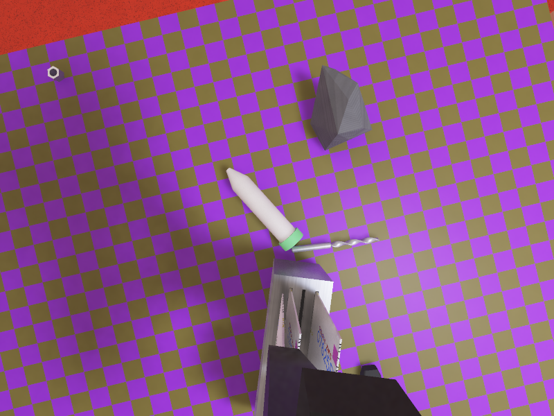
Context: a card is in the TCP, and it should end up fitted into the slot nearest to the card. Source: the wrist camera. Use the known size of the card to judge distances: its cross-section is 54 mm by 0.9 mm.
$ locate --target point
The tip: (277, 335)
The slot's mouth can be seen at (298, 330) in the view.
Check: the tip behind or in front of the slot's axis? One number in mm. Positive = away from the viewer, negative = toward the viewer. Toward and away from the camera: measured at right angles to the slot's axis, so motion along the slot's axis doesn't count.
-3
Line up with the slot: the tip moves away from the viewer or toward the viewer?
away
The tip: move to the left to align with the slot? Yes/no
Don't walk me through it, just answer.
no
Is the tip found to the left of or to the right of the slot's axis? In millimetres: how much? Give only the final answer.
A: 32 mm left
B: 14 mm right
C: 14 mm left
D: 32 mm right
C
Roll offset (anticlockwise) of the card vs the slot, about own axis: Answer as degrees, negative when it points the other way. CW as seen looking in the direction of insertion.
0
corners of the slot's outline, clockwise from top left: (302, 290), (305, 290), (295, 370), (292, 370)
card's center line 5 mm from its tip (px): (277, 340)
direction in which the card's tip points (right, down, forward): [0.04, 0.00, 1.00]
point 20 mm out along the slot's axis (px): (303, 349)
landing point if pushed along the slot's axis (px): (277, 328)
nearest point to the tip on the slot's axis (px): (300, 336)
